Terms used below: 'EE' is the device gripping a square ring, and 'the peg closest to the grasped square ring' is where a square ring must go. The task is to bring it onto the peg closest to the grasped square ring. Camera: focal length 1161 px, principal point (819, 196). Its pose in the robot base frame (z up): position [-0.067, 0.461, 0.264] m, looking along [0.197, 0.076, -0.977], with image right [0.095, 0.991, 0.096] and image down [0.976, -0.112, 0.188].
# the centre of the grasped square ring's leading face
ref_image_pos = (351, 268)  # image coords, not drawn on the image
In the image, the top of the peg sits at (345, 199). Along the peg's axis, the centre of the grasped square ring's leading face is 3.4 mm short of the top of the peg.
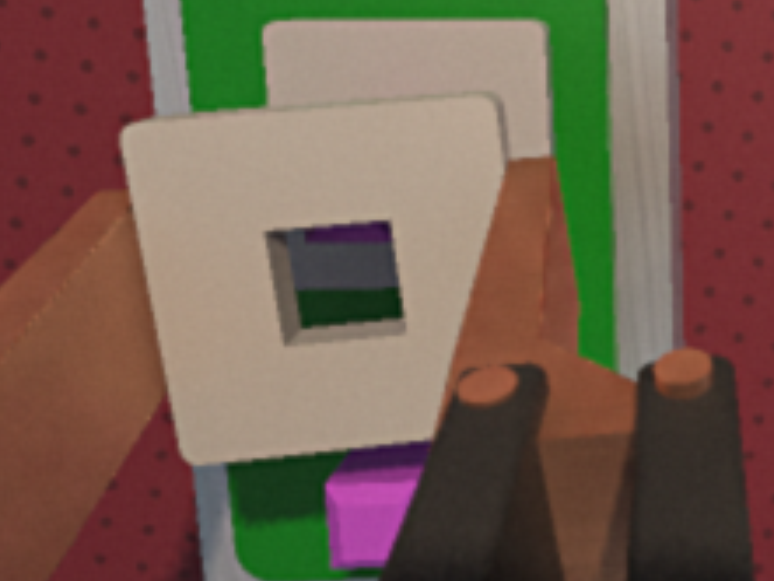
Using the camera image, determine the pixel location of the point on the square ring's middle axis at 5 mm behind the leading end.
(340, 280)
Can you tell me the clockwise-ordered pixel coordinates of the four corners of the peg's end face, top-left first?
(310, 169), (375, 168), (379, 229), (315, 230)
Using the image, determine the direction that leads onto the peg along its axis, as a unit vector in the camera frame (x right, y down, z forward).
[-0.10, -0.19, 0.98]
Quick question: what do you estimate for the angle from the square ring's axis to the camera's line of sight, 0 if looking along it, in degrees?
20
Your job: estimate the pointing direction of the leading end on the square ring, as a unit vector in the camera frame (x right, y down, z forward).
[-0.13, -0.20, 0.97]
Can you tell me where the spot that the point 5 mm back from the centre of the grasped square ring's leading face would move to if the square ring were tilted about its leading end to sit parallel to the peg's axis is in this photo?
(338, 279)
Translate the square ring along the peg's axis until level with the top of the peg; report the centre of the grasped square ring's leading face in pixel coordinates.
(360, 261)
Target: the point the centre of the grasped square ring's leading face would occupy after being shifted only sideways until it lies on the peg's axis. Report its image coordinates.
(336, 205)
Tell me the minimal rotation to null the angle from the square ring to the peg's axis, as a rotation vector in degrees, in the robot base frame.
[2, -1, 0]
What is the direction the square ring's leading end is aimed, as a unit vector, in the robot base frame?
[-0.02, -0.03, -1.00]
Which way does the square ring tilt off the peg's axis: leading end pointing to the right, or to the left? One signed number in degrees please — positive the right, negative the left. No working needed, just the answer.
-2
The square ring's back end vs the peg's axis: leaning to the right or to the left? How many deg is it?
2° right
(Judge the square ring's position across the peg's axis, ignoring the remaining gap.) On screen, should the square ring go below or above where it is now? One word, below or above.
above
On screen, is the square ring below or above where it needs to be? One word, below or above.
below
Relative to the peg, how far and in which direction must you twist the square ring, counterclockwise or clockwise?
Twist it 4° clockwise.
